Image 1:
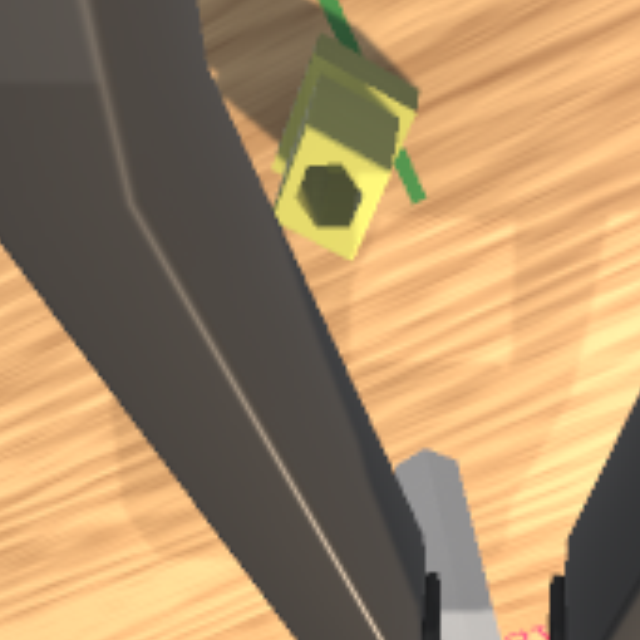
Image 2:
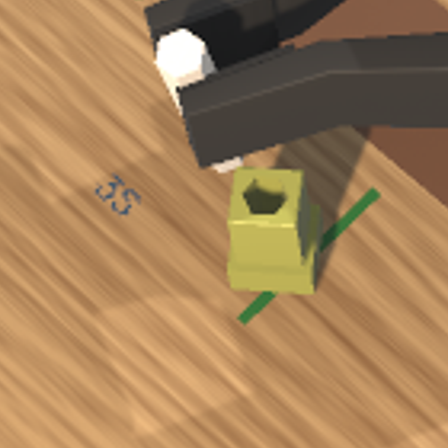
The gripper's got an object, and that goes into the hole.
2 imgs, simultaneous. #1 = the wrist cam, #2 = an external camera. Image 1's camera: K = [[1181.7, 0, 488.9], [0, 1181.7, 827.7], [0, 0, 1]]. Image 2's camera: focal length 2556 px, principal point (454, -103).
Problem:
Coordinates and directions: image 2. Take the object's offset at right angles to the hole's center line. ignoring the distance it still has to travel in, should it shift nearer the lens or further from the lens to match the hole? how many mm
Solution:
further from the lens, 18.9 mm

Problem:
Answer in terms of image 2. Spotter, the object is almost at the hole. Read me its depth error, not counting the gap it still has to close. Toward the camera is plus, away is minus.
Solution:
+18.9 mm

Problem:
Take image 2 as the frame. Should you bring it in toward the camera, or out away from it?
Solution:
Out away from it

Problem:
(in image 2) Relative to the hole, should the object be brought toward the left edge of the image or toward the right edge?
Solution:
It should be brought toward the right edge.

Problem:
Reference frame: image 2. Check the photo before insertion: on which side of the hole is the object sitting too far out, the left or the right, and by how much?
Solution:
The left, 6.3 mm

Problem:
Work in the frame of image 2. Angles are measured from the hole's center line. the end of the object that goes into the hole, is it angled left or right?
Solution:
right

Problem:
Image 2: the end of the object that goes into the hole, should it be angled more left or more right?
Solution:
left

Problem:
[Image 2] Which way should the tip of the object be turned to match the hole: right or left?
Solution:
Left

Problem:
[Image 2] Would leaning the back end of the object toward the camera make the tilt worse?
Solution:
Yes
